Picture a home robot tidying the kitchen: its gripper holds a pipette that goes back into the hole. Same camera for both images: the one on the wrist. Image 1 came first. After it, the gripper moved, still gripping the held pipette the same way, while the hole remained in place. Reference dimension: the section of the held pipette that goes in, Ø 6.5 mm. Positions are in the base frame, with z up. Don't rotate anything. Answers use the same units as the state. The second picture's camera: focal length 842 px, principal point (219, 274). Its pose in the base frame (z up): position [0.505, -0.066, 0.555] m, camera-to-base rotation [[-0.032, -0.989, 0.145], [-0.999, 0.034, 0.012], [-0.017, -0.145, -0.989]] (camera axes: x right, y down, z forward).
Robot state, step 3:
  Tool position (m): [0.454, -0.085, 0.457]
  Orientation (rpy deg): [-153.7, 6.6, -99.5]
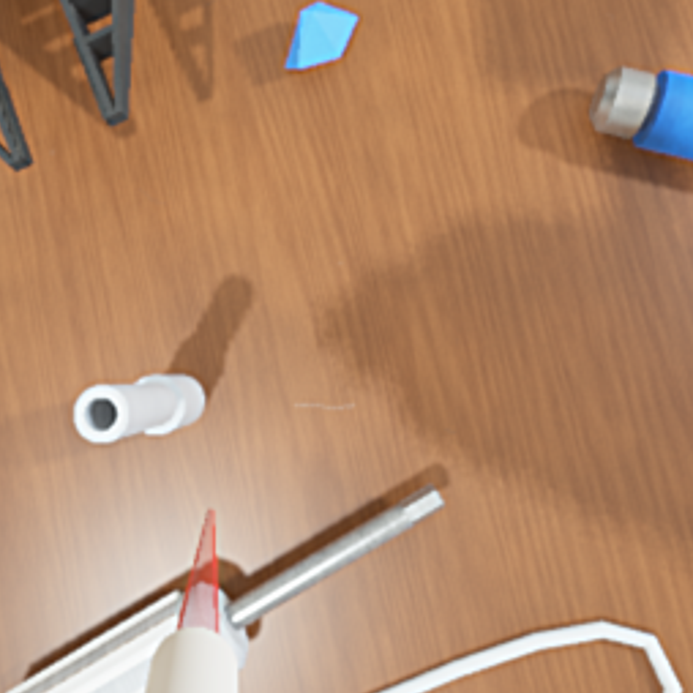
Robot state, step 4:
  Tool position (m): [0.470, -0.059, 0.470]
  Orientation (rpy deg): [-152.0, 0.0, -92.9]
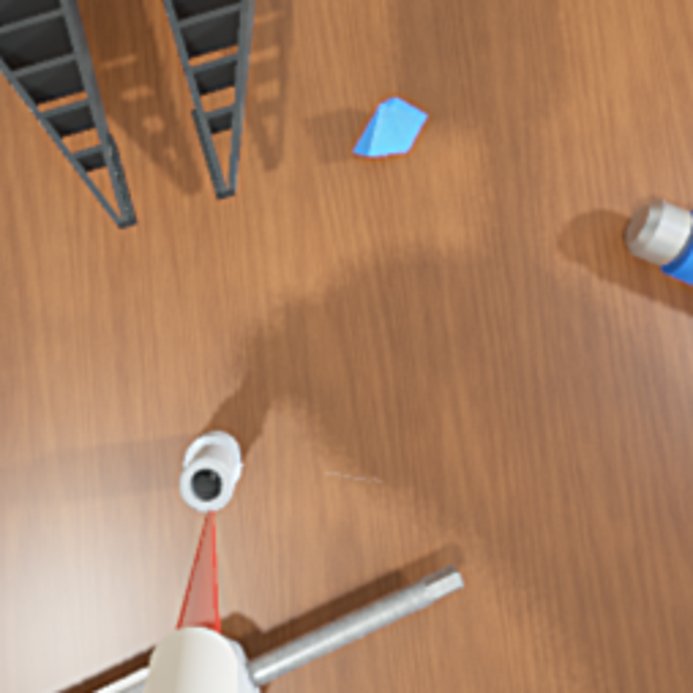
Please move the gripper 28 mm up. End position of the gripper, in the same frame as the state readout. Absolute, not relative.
[0.470, -0.059, 0.498]
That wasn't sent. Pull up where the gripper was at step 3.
[0.454, -0.085, 0.457]
